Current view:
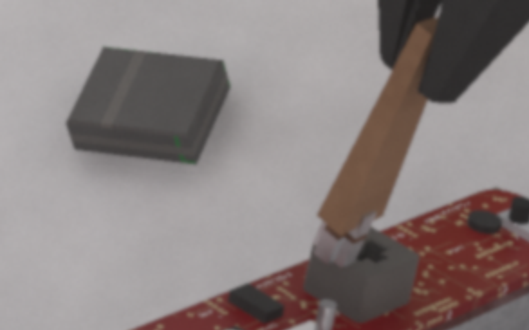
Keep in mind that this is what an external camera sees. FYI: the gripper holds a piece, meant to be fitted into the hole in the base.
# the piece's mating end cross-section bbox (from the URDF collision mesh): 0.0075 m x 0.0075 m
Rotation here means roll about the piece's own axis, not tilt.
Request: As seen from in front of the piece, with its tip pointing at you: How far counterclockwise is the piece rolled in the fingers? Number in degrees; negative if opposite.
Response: -22
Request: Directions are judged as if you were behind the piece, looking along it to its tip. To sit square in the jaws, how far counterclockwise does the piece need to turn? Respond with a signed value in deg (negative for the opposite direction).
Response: -22
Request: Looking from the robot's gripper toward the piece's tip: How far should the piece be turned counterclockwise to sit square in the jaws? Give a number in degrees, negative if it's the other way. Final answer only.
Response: -22
